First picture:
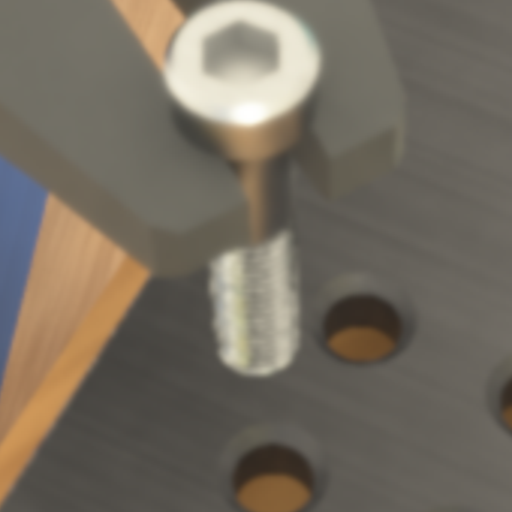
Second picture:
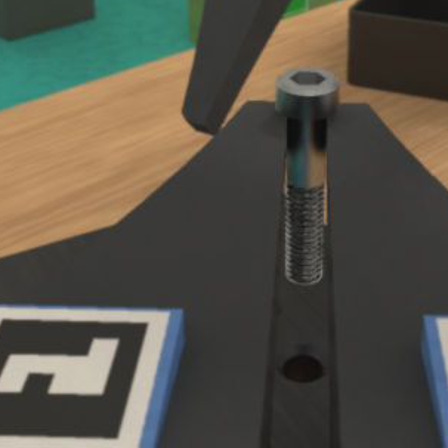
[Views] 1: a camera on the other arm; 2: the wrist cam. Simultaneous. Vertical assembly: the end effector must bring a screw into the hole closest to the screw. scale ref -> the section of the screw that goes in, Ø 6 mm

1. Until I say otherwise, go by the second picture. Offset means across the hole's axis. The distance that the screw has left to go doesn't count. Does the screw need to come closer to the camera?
No.

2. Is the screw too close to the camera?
Yes.
